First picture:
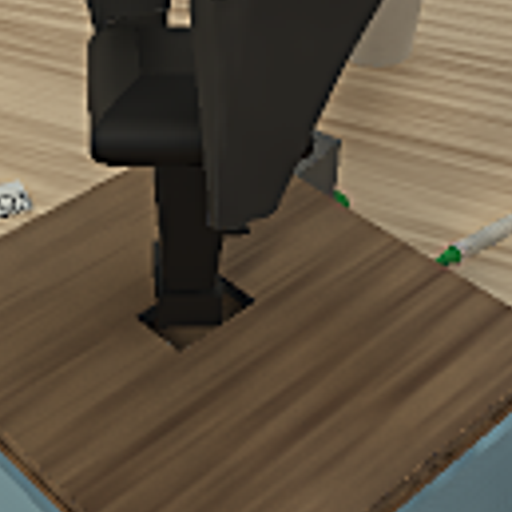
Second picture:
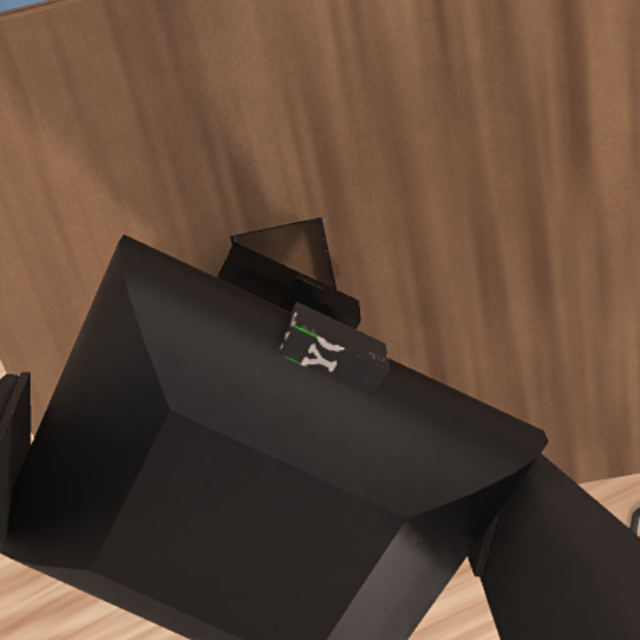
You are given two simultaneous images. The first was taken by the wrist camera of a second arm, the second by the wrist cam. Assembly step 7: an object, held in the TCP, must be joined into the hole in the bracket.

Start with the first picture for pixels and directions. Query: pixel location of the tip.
(186, 299)

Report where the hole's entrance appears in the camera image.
(196, 308)

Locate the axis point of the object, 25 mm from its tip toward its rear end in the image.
(188, 221)

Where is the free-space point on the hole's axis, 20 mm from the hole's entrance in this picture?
(195, 253)

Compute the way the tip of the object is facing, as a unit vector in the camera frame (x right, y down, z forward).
[-0.03, 0.77, 0.64]

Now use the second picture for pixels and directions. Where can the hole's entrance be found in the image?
(290, 289)

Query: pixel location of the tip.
(279, 303)

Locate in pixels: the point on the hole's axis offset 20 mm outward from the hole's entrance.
(296, 343)

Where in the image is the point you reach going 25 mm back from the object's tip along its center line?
(270, 361)

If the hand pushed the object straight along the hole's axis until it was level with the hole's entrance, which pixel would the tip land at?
(278, 297)

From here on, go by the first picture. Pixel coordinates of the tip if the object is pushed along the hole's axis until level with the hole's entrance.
(186, 306)

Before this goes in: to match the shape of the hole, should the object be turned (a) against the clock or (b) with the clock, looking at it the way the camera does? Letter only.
b

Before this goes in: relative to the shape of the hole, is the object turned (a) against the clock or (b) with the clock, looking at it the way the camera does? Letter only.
a

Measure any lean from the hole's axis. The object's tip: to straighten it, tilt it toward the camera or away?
Away, by 8°.

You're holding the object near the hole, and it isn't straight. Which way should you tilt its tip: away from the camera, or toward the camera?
away

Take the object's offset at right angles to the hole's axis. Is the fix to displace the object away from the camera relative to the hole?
No

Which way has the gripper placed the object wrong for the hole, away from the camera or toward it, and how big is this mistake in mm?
Away from the camera, 1.2 mm.

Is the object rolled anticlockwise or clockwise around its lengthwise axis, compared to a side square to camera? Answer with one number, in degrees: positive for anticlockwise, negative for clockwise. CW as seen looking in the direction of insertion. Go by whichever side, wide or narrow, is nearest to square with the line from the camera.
5

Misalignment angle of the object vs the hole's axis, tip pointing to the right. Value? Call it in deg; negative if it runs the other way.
-2

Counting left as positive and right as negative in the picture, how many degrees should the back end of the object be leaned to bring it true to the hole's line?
2°

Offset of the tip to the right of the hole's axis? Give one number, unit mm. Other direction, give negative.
-2.8

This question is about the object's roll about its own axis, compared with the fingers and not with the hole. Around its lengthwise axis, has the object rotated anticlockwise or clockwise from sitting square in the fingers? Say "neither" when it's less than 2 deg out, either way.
Clockwise

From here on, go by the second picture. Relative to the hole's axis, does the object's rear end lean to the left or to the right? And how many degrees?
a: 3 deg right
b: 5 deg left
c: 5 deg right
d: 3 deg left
b

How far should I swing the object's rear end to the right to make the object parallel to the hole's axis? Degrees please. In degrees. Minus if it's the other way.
5
